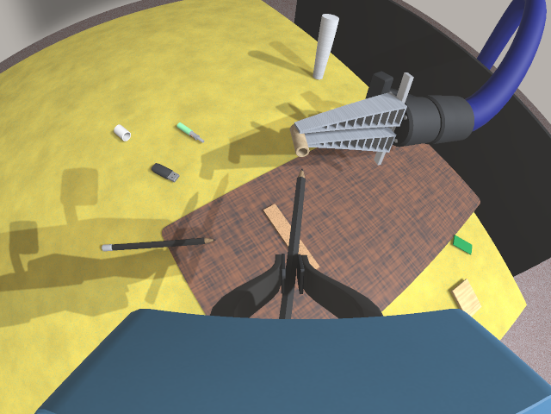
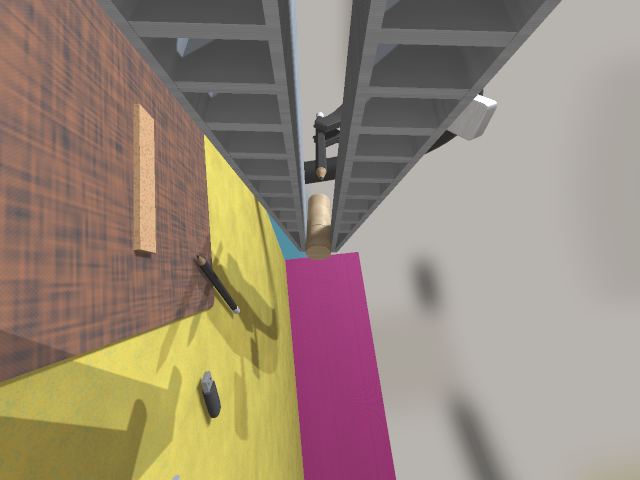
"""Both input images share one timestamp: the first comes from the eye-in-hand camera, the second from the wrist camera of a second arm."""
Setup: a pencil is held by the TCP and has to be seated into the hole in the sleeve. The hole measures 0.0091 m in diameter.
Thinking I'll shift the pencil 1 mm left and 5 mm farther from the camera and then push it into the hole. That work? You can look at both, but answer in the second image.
No. That move goes the wrong way. Tilt the pencil's tail end 14° closer to the camera, pivoting on its leading end. Move the pencil 1 mm left and 5 mm closer to the camera. Then guide it straight in.

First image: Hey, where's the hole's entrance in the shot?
(302, 152)

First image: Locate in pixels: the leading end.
(302, 168)

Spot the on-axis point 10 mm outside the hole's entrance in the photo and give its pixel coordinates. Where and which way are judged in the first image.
(304, 159)

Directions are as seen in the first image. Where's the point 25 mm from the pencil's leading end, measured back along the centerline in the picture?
(299, 190)

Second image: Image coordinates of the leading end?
(321, 180)

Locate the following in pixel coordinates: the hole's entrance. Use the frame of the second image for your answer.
(319, 201)

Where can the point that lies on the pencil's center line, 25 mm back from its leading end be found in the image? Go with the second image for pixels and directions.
(321, 164)

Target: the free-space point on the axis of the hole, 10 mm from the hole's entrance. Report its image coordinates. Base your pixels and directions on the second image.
(319, 189)

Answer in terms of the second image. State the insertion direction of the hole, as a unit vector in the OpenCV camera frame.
[-0.01, 0.80, -0.59]

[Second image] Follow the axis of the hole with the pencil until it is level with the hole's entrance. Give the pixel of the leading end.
(321, 206)

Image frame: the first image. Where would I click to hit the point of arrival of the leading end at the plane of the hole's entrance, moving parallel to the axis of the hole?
(297, 151)

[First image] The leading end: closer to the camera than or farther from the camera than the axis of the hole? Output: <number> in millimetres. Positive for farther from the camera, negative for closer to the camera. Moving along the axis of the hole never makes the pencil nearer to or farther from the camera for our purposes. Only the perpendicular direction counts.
-3

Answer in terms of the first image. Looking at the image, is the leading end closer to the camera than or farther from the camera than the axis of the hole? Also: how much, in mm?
3 mm closer
